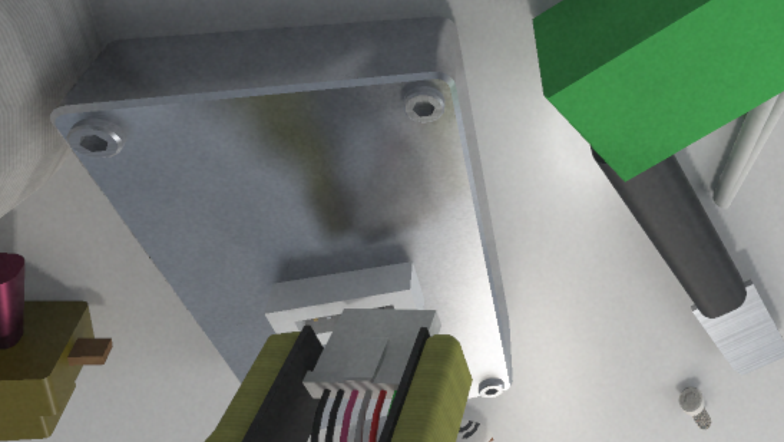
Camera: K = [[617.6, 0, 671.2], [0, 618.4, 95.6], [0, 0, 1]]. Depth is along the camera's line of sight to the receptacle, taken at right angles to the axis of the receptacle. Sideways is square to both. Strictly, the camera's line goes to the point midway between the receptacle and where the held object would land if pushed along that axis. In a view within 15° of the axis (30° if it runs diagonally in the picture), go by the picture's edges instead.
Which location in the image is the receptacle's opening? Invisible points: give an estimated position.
(347, 320)
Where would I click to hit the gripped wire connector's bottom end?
(393, 315)
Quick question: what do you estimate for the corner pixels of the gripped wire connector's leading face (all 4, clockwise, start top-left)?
(344, 307), (436, 309), (442, 323), (352, 322)
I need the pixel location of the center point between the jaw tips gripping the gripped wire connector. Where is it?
(378, 350)
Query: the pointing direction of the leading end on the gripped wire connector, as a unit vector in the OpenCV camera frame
[0.01, -0.60, 0.80]
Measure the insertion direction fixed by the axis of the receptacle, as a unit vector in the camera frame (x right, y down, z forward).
[-0.25, -0.60, 0.76]
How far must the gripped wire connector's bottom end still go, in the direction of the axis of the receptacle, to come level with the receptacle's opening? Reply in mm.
4.8 mm
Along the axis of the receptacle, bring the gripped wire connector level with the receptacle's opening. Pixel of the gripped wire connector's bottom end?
(396, 295)
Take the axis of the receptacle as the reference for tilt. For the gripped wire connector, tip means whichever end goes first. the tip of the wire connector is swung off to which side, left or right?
right
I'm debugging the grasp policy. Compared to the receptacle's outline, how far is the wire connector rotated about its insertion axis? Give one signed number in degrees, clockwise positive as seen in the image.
-2.6°
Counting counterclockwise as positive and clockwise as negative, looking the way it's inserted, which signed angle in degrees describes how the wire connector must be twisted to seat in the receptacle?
-2.6°
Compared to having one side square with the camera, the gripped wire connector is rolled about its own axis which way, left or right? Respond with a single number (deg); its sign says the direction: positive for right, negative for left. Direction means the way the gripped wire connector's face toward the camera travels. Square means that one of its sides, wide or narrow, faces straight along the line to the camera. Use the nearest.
-26.5
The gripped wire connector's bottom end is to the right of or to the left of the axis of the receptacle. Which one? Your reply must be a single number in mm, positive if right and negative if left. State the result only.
8.2
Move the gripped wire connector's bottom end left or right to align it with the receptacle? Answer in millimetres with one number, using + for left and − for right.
8.2
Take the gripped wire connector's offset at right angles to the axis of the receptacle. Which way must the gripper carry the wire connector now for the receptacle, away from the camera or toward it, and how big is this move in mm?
Away from the camera, 8.4 mm.
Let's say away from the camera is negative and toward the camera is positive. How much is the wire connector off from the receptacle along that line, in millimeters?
+8.4 mm
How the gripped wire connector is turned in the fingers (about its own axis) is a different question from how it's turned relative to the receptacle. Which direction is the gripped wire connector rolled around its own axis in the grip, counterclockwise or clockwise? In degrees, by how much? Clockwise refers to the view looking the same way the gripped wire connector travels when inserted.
0.0°
